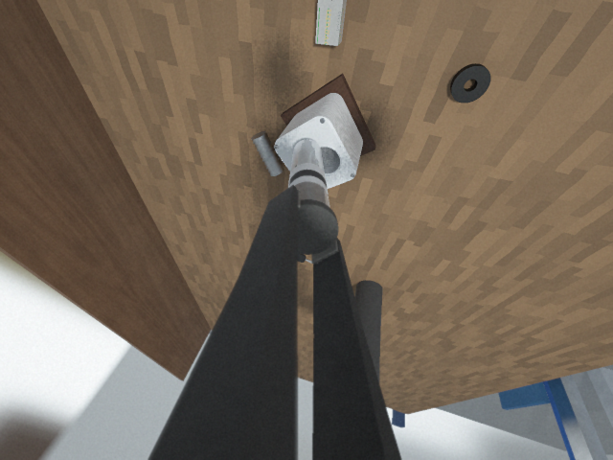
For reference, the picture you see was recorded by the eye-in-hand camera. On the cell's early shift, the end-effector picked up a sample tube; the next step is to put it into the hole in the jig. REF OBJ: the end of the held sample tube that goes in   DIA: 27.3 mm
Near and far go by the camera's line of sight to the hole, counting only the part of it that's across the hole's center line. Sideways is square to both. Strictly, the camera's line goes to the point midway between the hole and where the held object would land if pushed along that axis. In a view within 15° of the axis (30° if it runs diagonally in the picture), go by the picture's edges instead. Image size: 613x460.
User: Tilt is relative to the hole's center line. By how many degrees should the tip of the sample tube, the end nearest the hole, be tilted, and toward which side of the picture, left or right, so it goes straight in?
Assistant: 10° to the right
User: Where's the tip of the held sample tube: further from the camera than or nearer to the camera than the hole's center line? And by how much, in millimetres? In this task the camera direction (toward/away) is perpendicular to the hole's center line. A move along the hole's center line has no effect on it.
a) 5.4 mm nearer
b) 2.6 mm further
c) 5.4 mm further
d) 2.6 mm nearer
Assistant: a
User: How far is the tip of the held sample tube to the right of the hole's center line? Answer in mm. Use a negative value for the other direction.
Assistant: -19.7
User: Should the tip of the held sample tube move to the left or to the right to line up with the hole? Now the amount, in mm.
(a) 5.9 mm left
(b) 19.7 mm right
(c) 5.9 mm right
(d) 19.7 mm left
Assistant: b
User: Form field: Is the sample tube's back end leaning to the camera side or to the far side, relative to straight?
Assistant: The back end leans 16° to the camera side.
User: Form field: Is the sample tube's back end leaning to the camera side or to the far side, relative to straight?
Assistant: The back end leans 16° to the camera side.
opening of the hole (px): (325, 161)
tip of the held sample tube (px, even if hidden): (307, 153)
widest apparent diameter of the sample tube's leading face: 25 px
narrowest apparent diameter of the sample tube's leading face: 25 px
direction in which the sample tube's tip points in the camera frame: [0.00, -0.58, 0.82]
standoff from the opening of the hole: 8.9 mm
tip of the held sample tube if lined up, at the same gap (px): (323, 166)
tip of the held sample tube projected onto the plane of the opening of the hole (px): (309, 148)
